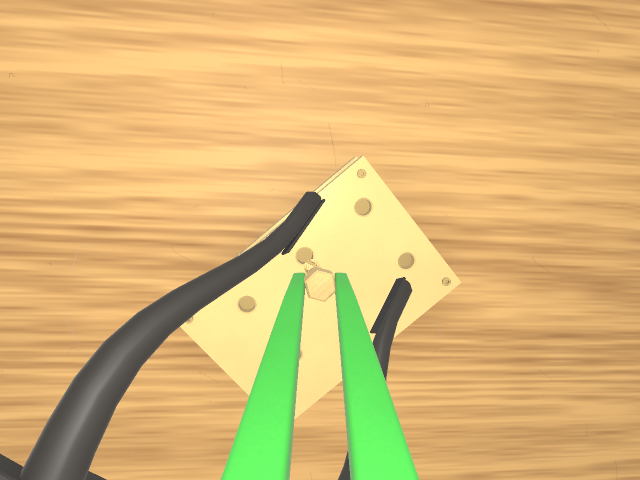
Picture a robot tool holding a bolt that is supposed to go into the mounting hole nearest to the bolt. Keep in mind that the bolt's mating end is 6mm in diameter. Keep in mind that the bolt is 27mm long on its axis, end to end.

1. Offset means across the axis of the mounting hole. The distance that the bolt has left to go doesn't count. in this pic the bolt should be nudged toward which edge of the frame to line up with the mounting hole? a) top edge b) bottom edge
b
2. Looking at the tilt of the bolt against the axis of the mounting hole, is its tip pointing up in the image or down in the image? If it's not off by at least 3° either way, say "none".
none
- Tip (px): (311, 266)
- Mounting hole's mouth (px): (305, 256)
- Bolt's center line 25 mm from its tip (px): (320, 284)
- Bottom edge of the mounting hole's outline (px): (305, 264)
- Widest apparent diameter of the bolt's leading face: 15 px
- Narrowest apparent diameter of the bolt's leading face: 15 px
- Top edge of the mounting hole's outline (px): (304, 248)
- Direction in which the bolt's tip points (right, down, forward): [-0.13, -0.17, 0.98]
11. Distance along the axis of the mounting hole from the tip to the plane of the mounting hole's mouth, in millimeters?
Can't tell exactly when looking along the axis: probably 22 to 42 mm. A look from the side would settle it.
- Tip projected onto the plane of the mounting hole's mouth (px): (305, 250)
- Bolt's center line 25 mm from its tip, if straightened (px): (318, 285)
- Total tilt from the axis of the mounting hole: 1°
